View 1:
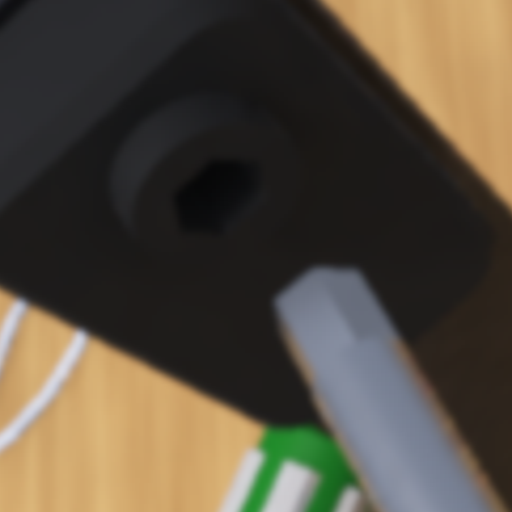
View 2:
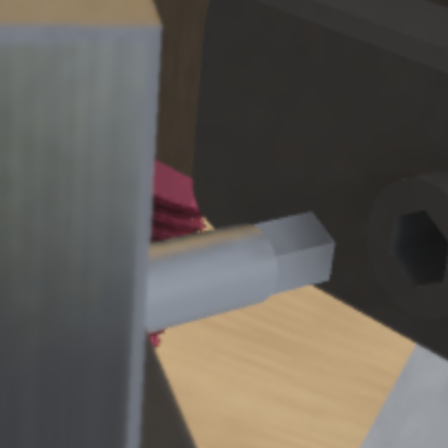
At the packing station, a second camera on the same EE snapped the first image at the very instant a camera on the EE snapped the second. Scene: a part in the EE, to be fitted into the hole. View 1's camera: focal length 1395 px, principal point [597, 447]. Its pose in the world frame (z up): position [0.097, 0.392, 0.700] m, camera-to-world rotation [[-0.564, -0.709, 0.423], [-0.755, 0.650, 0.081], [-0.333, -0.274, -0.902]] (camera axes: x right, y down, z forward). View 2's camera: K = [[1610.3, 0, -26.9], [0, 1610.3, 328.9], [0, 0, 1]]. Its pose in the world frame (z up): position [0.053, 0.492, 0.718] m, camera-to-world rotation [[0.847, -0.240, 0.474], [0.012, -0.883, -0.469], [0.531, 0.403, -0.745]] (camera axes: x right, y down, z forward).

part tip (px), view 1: [316, 298]
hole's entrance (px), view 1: [220, 197]
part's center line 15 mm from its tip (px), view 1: [384, 414]
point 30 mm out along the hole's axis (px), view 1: [384, 426]
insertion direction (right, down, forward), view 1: [-0.56, -0.71, 0.42]
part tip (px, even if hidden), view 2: [309, 248]
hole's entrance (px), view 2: [418, 249]
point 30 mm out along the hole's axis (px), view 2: [217, 310]
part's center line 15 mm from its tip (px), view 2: [214, 271]
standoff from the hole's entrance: 10 mm
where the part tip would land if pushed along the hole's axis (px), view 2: [374, 229]
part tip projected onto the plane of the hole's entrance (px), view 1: [265, 227]
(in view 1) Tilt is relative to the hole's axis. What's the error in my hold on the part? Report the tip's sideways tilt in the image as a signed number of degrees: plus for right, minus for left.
5°
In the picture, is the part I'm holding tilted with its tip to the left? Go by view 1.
No
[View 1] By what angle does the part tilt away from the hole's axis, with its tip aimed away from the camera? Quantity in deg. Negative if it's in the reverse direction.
2
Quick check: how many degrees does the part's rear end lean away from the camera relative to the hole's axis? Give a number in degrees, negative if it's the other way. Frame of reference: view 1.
-2
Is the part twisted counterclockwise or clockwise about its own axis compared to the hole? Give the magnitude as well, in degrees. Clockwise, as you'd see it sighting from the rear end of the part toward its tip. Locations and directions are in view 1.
2° counterclockwise
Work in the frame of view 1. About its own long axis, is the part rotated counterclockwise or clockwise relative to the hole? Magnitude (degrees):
2° counterclockwise
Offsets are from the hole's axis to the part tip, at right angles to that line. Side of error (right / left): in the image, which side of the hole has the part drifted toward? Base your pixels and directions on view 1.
Right
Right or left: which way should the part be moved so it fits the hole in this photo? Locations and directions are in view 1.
left
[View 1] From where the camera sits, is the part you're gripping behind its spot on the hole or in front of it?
Behind
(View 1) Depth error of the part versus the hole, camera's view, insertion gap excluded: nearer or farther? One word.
farther
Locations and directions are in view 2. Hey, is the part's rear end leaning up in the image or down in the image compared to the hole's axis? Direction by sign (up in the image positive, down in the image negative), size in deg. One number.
2
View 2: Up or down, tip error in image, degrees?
Down 2°
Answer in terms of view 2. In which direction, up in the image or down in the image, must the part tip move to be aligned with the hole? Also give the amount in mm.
4 mm down
